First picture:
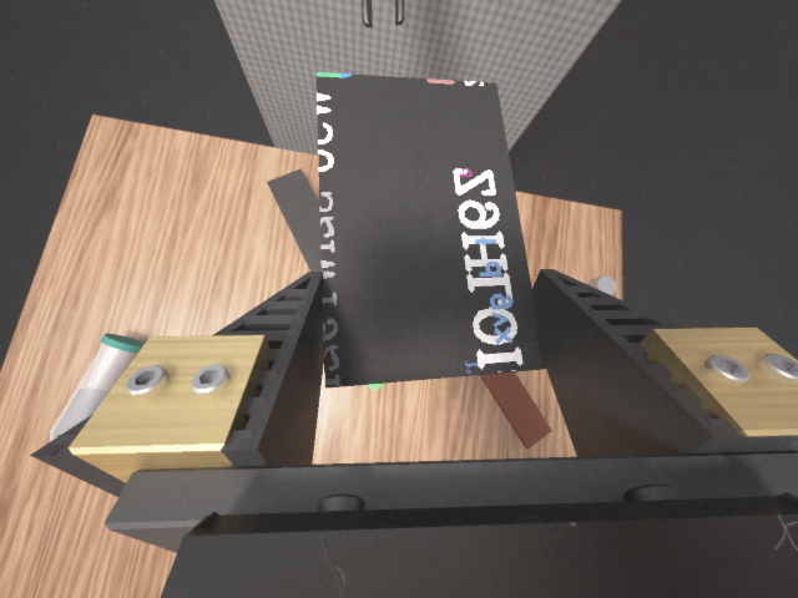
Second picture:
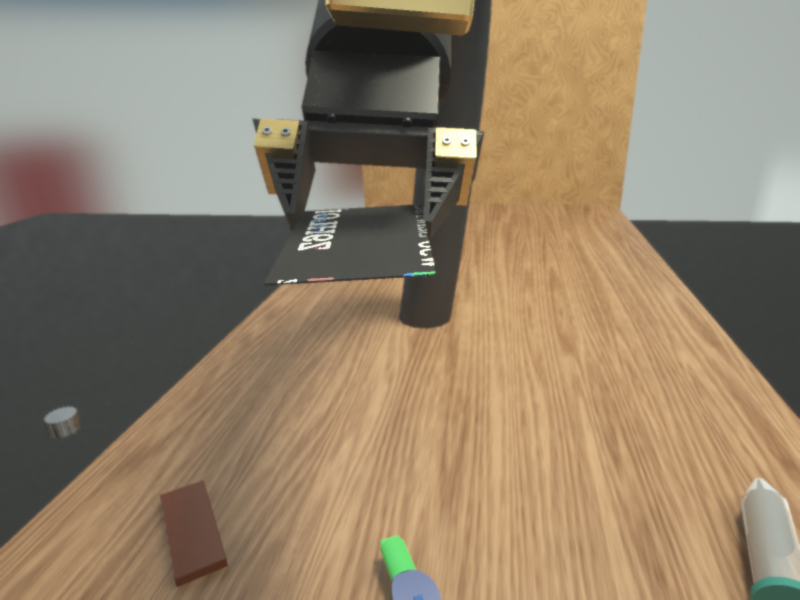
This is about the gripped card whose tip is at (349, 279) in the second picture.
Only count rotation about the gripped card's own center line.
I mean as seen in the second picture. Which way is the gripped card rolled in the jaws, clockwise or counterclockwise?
Counterclockwise

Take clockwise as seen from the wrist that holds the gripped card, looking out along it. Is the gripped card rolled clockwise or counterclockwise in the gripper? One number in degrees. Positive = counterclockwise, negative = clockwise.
-6

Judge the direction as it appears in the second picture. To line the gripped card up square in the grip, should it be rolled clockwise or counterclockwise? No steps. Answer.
Clockwise

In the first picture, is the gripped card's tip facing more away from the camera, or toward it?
Away
